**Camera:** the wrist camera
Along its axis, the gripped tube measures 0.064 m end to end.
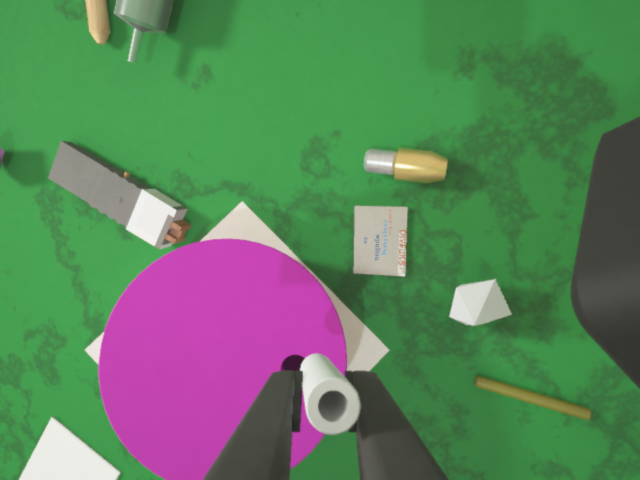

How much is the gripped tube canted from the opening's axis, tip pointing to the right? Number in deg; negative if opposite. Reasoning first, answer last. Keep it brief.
Tip at (316, 370)
50 mm back along its center line: (327, 394)
If it were straight, that would be at (321, 404)
The difference has a component of 6.6 px to the right
At about 4.43 px/mm, that's 6.6 / 4.43 = 1.5 mm
Its rear end leans asin(1.5 / 50) = 2° that way, so its tip points to the left
Answer: -2
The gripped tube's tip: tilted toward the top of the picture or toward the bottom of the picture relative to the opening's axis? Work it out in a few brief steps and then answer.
Tip at (316, 370)
50 mm back along its center line: (327, 394)
If it were straight, that would be at (321, 404)
The difference has a component of 10.2 px toward the top of the picture
At about 4.59 px/mm, that's 10.2 / 4.59 = 2.2 mm
Its rear end leans asin(2.2 / 50) = 3° that way, so its tip points toward the bottom of the picture
Answer: Down
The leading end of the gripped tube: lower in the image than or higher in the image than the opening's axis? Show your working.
Tip at (316, 370), opening at (295, 369)
Gap along the axis ≈ 27.5 mm
Pushed straight in, it lands at (315, 359)
Its miss has a component of 10.1 px toward the top of the picture
Scale that way ≈ 2.61 px/mm
Offset = 10.1 / 2.61 = 3.9 mm
Answer: Higher
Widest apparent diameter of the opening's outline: 30 px
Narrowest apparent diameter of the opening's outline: 29 px
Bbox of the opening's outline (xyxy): [280, 354, 309, 384]
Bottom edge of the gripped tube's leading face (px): (316, 386)
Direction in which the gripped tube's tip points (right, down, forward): [-0.06, 0.17, 0.98]
